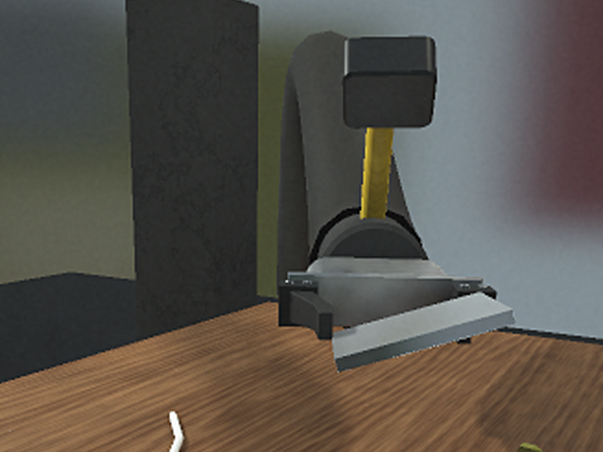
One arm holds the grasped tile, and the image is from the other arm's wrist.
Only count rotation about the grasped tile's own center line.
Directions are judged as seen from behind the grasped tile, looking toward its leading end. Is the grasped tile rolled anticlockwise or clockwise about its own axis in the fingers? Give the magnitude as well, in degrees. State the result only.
17° clockwise
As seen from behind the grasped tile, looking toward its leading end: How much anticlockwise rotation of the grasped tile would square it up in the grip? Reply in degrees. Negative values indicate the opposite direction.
17
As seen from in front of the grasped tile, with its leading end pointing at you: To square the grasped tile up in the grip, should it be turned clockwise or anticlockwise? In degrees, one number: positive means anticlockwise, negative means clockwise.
-17
